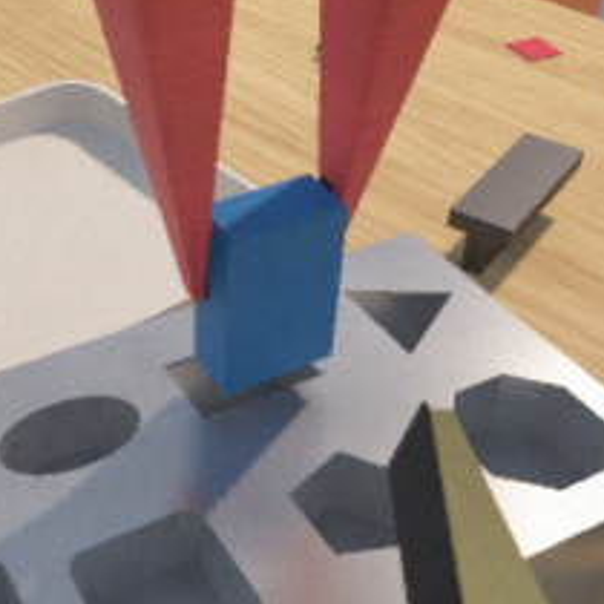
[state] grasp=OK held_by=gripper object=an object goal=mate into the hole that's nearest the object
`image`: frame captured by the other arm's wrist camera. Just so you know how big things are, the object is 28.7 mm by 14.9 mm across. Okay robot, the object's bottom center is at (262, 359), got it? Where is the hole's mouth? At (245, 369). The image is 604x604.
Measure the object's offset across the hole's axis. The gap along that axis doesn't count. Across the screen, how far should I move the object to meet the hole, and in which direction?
4.0 mm to the left
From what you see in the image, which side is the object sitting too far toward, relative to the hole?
The right
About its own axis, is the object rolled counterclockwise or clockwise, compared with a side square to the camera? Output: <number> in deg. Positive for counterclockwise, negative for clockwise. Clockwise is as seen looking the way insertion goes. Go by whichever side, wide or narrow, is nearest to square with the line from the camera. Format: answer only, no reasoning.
33
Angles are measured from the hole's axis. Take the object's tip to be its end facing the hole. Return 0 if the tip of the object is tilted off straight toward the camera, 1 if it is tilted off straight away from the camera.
1
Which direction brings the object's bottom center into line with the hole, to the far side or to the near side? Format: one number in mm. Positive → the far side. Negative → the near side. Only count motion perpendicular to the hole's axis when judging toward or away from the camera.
3.5
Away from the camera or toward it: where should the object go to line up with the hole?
Away from it
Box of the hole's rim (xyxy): [167, 326, 323, 416]
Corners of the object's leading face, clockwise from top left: (201, 360), (296, 325), (324, 357), (226, 394)
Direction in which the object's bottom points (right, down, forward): [0.04, 0.77, 0.63]
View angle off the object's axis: 46 degrees
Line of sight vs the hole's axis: 47 degrees
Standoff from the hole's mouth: 7.0 mm
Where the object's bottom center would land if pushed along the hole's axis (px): (261, 380)
